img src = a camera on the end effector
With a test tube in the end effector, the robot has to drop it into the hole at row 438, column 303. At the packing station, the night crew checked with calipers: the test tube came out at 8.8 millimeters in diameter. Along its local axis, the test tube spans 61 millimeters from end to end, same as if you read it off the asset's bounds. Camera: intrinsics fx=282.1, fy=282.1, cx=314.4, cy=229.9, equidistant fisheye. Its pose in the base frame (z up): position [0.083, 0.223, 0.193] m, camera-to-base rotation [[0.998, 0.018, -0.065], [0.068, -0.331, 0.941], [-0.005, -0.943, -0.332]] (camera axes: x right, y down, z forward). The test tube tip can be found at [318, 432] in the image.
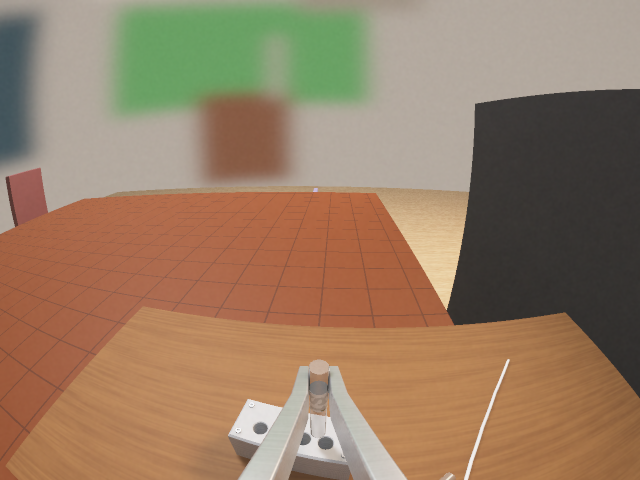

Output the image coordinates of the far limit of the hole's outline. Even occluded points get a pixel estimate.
[303, 432]

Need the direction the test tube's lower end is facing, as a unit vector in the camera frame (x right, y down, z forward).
[0.00, 0.93, 0.36]

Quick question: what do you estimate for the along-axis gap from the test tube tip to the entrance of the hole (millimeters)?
10.2

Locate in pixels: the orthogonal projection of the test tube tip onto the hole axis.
[302, 430]

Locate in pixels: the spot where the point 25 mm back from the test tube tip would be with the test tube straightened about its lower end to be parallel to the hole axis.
[318, 410]

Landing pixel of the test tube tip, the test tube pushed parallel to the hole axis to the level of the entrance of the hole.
[318, 440]

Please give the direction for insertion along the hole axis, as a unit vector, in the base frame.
[0.00, 0.00, -1.00]

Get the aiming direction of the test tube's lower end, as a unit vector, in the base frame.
[-0.01, 0.03, -1.00]

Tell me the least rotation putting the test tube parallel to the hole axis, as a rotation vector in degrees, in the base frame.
[-1, 0, 0]

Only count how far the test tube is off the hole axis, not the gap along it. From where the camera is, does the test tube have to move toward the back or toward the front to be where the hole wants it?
back

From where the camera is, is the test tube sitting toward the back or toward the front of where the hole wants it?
front

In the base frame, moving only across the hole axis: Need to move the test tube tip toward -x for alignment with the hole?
yes

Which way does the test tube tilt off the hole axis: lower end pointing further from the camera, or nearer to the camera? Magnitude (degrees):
1.5° further
